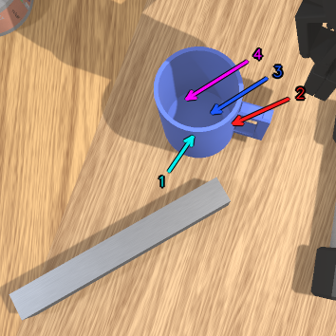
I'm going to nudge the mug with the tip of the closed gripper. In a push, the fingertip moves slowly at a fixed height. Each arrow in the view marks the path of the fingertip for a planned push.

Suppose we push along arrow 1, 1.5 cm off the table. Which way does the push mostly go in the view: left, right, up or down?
up

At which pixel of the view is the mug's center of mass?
(205, 112)

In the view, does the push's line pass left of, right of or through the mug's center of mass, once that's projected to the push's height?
Through it

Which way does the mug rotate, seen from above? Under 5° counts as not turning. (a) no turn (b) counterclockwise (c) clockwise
a
